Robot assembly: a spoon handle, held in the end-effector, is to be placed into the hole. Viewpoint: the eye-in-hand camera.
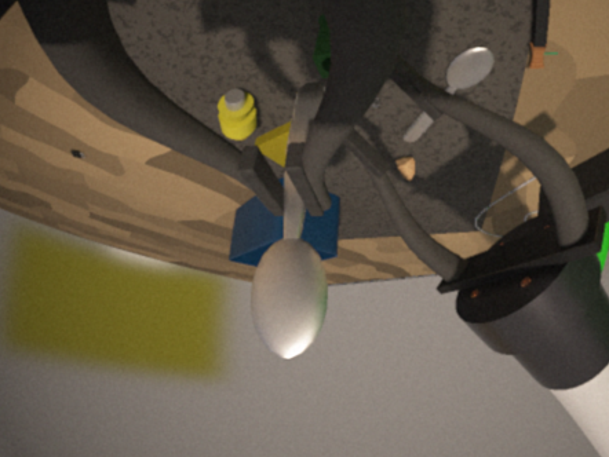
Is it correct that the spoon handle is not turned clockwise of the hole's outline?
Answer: No

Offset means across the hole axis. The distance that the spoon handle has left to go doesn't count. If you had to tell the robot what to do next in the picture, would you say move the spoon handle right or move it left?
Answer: I'd say move it right.

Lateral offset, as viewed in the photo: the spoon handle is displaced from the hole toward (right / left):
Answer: Left

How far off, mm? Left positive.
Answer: 10.6 mm

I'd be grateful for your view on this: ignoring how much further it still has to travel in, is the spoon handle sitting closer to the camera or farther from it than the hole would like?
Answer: closer

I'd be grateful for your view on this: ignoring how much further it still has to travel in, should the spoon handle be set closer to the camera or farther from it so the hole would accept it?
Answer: farther
